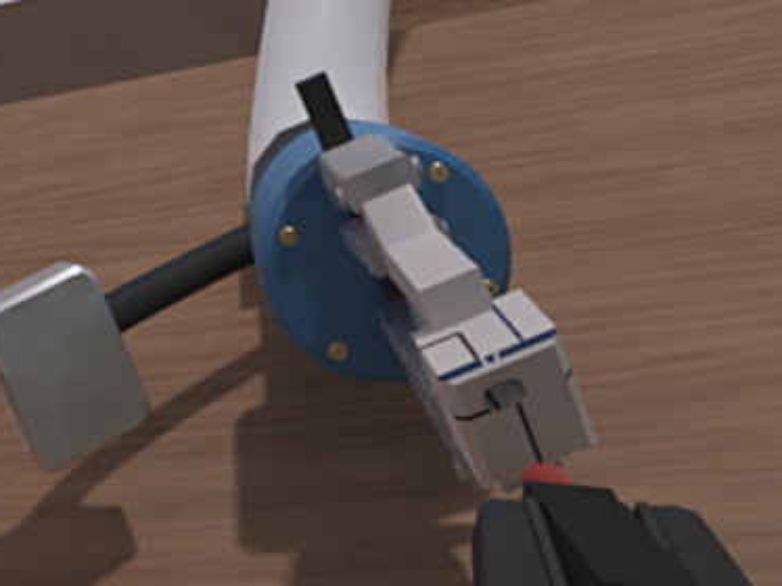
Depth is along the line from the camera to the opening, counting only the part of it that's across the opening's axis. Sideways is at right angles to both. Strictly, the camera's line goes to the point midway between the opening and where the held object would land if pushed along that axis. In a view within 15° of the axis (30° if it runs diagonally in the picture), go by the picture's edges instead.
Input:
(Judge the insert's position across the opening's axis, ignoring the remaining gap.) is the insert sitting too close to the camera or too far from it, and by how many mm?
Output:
too far from the camera, 8 mm
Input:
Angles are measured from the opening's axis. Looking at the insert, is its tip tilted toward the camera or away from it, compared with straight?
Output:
away
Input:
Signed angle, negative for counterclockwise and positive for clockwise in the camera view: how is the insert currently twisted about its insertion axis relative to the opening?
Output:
30°
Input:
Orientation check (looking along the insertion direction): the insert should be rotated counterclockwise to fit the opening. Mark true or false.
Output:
True
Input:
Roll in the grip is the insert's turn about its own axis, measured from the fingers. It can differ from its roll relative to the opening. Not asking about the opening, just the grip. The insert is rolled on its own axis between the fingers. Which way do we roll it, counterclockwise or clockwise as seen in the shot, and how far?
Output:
Counterclockwise, 6°
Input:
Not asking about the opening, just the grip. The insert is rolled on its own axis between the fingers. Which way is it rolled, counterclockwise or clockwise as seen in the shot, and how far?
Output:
Clockwise, 6°
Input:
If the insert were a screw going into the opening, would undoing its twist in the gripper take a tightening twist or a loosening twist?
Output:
It would take a loosening twist of 6 degrees.
